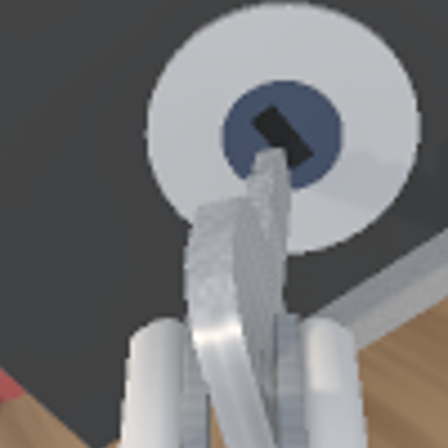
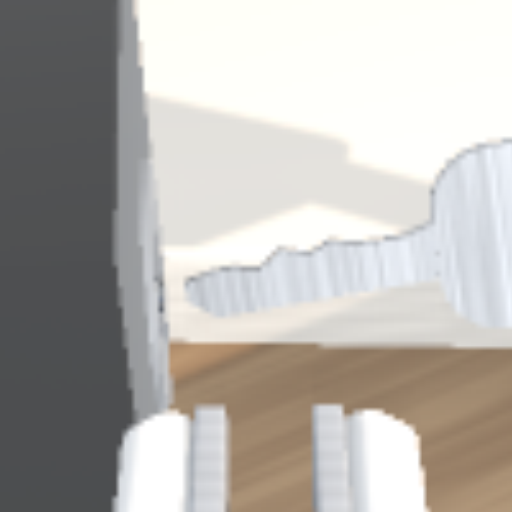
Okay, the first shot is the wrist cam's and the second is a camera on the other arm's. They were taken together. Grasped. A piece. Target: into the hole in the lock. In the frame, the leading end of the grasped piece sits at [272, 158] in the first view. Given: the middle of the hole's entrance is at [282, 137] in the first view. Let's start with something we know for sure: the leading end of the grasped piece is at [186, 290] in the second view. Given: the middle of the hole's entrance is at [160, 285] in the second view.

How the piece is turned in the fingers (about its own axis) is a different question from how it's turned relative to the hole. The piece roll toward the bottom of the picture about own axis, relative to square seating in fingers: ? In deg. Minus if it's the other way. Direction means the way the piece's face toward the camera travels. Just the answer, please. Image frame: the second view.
15
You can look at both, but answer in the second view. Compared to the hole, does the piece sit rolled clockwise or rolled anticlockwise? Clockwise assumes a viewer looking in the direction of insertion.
clockwise
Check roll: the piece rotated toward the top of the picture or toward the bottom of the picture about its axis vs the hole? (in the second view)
up
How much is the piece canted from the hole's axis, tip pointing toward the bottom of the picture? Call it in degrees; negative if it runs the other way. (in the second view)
6
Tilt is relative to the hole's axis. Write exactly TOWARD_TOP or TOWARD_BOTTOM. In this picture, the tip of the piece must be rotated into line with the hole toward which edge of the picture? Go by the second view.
TOWARD_TOP
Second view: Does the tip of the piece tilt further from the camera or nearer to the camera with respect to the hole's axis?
further
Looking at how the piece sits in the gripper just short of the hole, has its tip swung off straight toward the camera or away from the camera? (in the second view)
Its tip has swung 4° away from the camera.
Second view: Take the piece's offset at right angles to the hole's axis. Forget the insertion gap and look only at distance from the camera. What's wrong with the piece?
Too close to the camera.
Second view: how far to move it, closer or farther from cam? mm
farther, 1.1 mm
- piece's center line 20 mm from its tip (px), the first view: [261, 240]
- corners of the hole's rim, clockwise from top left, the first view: [249, 121], [272, 103], [315, 154], [291, 170]
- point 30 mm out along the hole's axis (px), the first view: [292, 294]
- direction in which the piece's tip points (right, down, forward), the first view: [0.08, -0.53, 0.84]
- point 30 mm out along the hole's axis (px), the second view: [422, 267]
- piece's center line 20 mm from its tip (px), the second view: [360, 260]
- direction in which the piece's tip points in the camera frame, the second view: [-0.98, 0.16, 0.09]
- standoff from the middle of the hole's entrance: 3.0 mm
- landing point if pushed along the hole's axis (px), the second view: [160, 292]
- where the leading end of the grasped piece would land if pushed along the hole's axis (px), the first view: [272, 145]
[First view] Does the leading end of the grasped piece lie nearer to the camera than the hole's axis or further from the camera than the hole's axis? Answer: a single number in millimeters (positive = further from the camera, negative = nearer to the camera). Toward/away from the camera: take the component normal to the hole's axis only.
0.8
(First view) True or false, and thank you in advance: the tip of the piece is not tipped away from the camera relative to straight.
False
